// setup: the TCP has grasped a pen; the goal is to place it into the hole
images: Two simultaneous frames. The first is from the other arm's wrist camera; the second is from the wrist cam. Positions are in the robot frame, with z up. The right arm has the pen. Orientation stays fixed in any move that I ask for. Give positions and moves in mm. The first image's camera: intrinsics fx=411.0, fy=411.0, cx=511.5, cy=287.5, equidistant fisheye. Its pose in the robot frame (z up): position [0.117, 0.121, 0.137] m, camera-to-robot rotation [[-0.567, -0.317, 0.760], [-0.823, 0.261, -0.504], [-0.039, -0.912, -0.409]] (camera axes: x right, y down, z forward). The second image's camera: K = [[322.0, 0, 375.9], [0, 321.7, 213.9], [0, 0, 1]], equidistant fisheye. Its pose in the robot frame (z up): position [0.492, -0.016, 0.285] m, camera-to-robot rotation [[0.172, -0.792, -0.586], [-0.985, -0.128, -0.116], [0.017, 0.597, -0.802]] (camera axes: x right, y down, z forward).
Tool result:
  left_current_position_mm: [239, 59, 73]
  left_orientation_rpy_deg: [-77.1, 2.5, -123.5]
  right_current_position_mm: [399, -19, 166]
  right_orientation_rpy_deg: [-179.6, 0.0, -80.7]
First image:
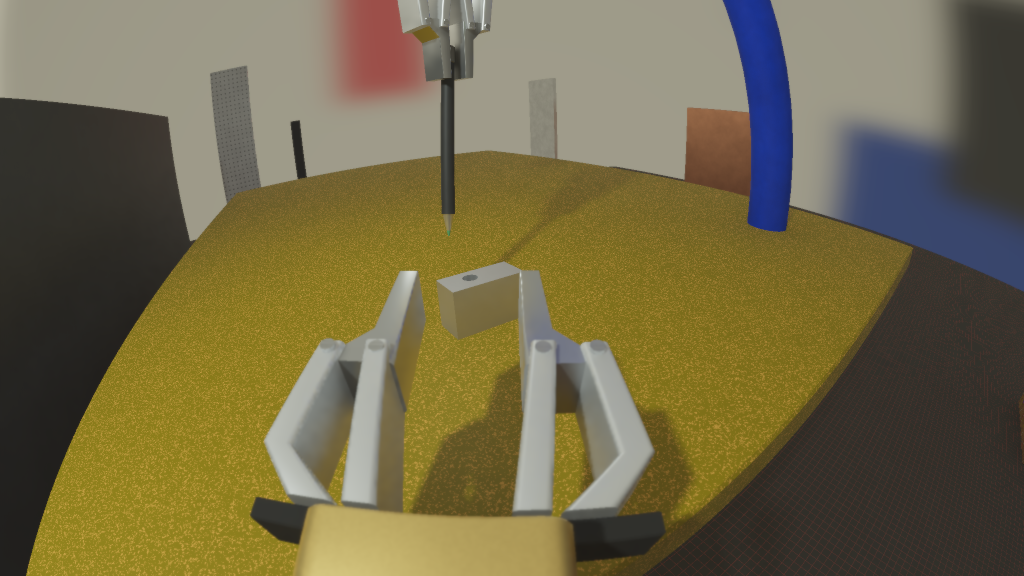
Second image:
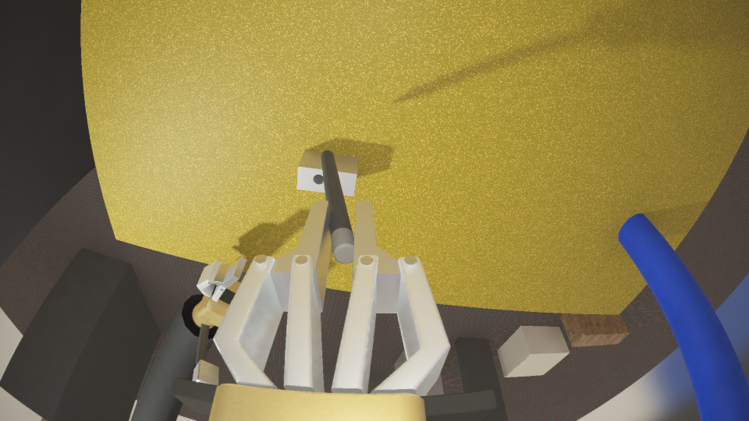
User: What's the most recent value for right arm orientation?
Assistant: [-179.6, 0.0, -80.7]
